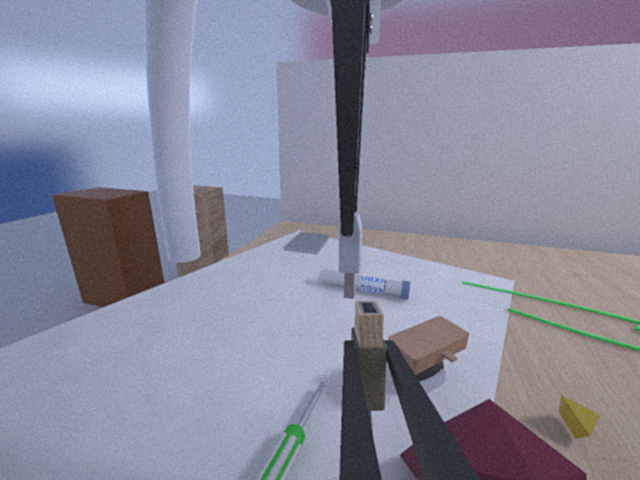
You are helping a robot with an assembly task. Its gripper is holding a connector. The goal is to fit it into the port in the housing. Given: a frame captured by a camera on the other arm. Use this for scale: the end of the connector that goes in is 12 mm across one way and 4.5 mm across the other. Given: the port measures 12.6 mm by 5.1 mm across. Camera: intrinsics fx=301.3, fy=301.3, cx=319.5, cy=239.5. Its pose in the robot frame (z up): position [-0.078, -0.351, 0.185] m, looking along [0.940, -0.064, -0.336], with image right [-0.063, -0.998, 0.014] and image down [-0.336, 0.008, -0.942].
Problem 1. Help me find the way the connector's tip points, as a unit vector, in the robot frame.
[-0.13, -0.01, -0.99]
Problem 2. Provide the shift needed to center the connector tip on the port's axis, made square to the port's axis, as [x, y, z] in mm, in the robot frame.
[-6.9, -6.9, 1.5]
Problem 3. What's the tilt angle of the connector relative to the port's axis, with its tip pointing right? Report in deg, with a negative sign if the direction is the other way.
0
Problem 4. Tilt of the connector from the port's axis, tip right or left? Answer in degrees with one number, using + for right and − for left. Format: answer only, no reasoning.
0
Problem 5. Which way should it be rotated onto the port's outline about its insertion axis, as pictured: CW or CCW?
CCW
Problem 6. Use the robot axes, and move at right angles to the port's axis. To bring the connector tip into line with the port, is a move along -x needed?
Yes
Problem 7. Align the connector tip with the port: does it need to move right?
Yes
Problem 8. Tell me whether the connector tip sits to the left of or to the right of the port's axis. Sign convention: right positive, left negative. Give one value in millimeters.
-8
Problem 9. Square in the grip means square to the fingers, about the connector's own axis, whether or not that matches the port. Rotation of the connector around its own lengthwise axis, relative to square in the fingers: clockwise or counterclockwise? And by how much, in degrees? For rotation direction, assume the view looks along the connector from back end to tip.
0°
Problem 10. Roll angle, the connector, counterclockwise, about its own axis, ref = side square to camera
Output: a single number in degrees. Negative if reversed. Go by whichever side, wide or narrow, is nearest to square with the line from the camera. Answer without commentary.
-3
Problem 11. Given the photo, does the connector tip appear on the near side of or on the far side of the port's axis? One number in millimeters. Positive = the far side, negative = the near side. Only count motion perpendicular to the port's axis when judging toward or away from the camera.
6
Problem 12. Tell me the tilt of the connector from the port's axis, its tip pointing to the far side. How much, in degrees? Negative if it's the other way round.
5
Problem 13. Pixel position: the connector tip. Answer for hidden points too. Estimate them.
[349, 293]
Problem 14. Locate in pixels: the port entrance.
[368, 307]
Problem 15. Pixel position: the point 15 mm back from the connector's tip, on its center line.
[350, 260]
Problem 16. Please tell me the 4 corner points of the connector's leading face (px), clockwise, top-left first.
[345, 288], [355, 288], [354, 299], [343, 298]
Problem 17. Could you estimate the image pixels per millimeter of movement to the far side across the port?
0.8
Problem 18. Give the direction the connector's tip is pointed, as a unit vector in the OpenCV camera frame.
[0.00, 0.98, 0.21]
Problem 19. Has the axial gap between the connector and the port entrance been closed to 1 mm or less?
No
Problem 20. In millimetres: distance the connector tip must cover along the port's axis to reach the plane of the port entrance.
4 mm
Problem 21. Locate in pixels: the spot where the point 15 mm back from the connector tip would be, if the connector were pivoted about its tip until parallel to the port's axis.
[350, 260]
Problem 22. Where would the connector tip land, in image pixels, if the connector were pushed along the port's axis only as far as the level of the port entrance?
[349, 302]
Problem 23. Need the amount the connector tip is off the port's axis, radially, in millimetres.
10
